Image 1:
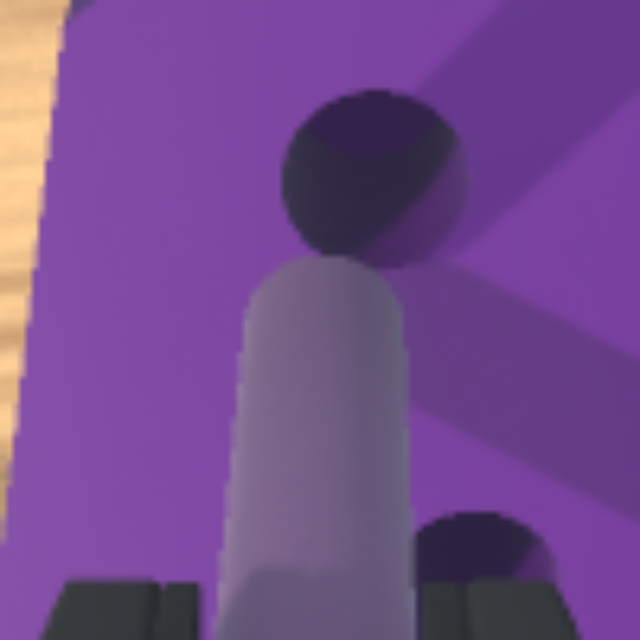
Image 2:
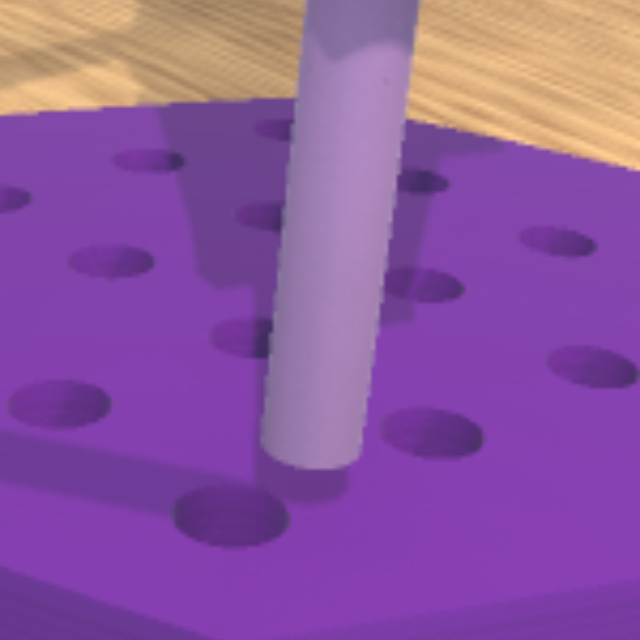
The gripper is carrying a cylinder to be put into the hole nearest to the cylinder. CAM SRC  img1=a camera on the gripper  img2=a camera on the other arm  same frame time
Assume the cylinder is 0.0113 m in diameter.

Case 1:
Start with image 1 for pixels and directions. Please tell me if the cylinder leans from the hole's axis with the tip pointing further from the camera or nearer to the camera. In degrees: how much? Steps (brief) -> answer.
If it were straight, the cylinder would be seen about 21° from end-on
It's seen about 22° from end-on
Its rear end leans 22 - 21 = 1° further from the camera, so its tip points nearer to the camera
Answer: 1 deg nearer

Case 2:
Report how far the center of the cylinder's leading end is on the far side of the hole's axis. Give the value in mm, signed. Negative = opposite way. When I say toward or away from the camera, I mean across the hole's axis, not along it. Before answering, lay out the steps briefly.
Image 1: tip at (324, 329), hole at (375, 182)
Image 2: tip at (310, 444), hole at (230, 515)
Let g be the gap along the axis, d the offset away from image 1's camera, and s the offset to the right in image 1
s ≈ -4.0 mm
In image 1 it looks 10.1 mm out along the axis: 0.3 g + 0.95 d + 0.03 s = 10.1
In image 2 it looks 8.5 mm out along the axis: 0.85 g + 0.27 d + 0.45 s = 8.5
Solving: g = 9.7 mm, d = 7.7 mm
Answer: 7.7

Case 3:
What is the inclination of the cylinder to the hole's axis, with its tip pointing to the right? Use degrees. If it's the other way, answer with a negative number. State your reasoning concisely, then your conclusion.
Tip at (324, 329)
30 mm back along its center line: (318, 518)
If it were straight, that would be at (324, 505)
The difference has a component of 6.5 px to the left
At about 16.47 px/mm, that's 6.5 / 16.47 = 0.4 mm
Its rear end leans asin(0.4 / 30) = 1° that way, so its tip points to the right
Answer: 1
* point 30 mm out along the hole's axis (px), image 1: (384, 328)
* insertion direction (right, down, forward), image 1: [0.00, -0.44, 0.90]
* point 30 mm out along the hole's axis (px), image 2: (244, 276)
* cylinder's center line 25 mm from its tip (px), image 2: (335, 238)
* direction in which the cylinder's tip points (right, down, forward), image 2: [-0.08, 0.83, 0.55]
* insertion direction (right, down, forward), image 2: [-0.05, 0.83, 0.56]
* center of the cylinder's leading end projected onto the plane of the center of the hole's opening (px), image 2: (304, 517)
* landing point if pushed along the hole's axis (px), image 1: (323, 282)

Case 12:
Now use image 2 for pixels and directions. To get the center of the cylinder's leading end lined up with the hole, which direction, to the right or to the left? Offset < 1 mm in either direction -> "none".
left

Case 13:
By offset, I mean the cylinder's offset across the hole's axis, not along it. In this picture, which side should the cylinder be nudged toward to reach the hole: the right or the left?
It should be nudged toward the left.
